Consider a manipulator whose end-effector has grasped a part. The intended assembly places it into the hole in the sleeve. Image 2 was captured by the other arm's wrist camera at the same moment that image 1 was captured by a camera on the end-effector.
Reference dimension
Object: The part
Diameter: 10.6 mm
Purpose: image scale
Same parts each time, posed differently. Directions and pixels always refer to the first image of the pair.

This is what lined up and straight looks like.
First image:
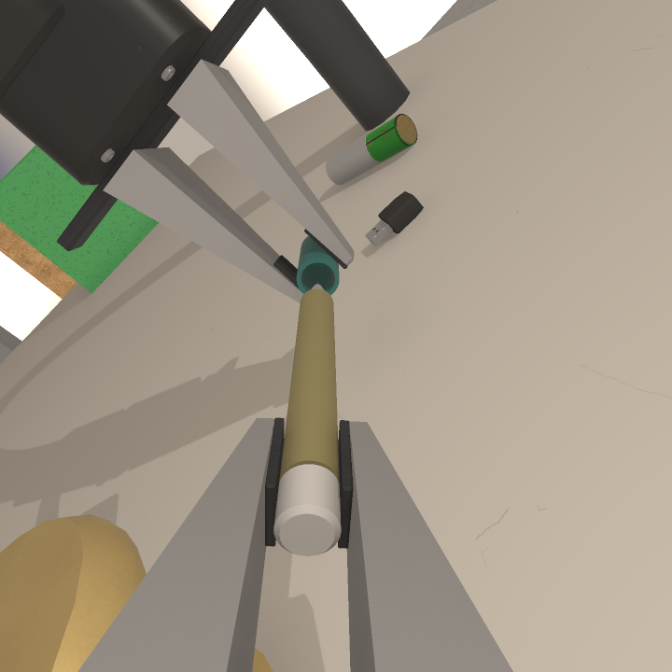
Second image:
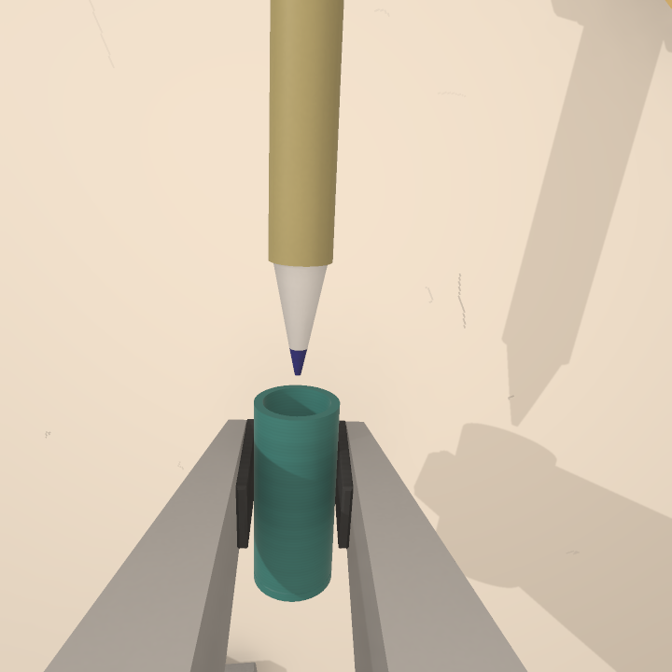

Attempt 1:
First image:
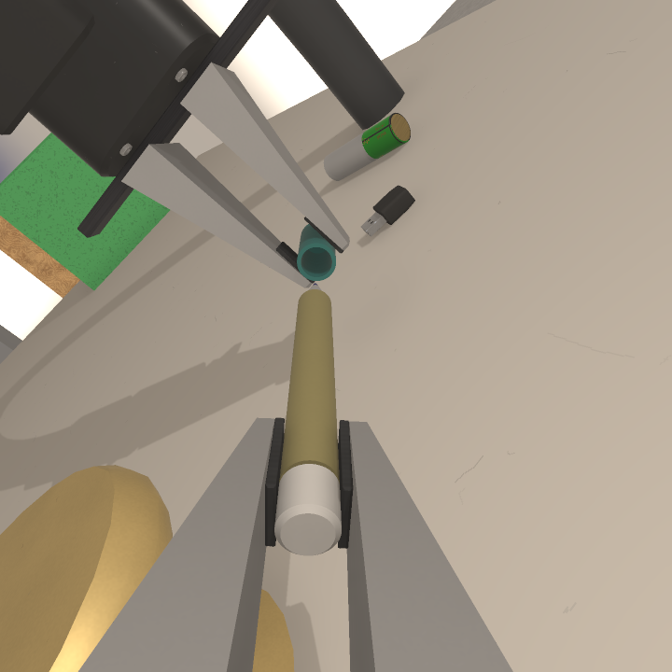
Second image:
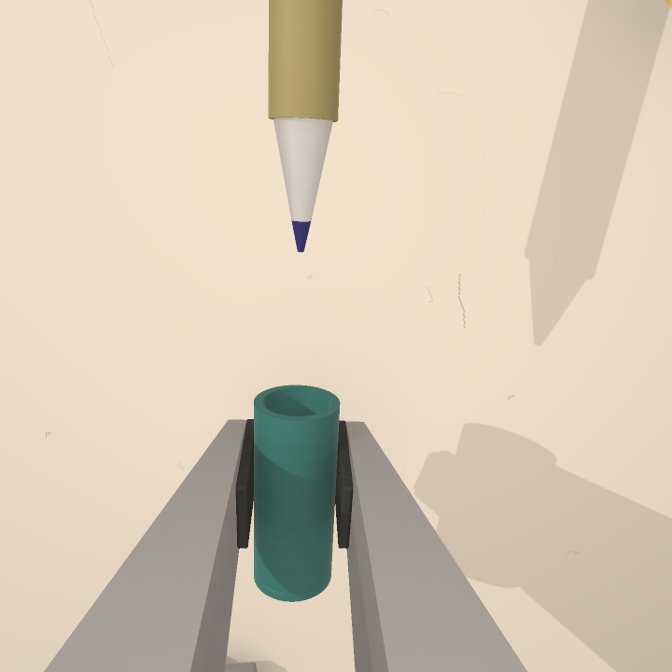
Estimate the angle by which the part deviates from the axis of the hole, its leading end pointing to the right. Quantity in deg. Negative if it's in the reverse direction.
0
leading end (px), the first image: [315, 284]
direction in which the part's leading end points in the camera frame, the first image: [-0.02, -0.41, 0.91]
